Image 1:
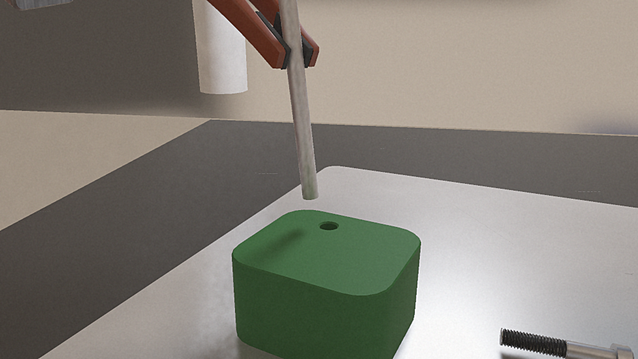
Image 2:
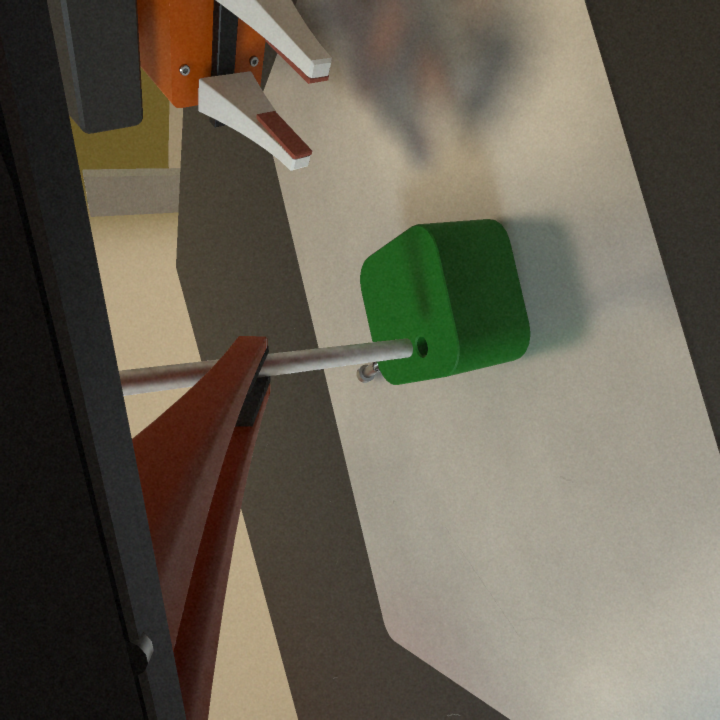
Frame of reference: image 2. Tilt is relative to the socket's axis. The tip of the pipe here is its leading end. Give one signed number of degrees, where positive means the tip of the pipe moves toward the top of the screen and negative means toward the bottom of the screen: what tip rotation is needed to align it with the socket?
3.4

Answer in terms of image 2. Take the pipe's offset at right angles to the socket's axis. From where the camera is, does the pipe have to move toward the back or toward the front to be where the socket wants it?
back

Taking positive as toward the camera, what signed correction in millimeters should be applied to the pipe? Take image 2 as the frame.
-7.5 mm

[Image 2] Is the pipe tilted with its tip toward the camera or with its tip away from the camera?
It's tilted 5.3° with its tip away from the camera.

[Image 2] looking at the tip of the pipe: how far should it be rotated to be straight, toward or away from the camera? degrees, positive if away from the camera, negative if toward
-5.3°
